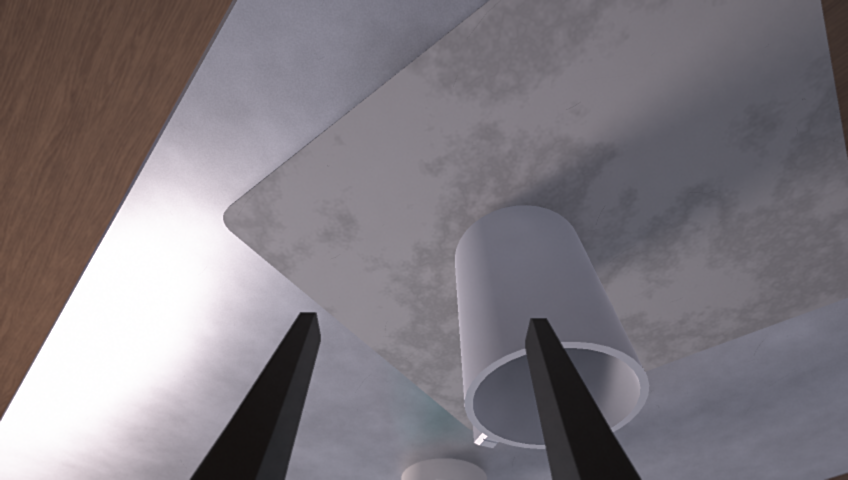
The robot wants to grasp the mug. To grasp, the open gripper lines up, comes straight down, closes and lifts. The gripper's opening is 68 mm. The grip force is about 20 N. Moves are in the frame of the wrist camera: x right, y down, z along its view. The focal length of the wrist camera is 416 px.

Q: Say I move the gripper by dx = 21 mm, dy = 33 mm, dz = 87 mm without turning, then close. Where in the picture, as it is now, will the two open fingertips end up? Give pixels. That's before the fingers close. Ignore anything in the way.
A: (399, 352) and (526, 355)

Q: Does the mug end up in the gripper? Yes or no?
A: Yes

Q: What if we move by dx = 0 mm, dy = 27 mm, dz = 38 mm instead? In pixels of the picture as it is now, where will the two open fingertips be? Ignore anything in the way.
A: (341, 371) and (504, 375)

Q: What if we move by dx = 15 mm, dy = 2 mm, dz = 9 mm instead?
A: (369, 325) and (565, 330)

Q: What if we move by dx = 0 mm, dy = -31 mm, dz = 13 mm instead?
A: (328, 230) and (518, 235)

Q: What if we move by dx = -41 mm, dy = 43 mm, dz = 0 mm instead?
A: (192, 455) and (401, 461)
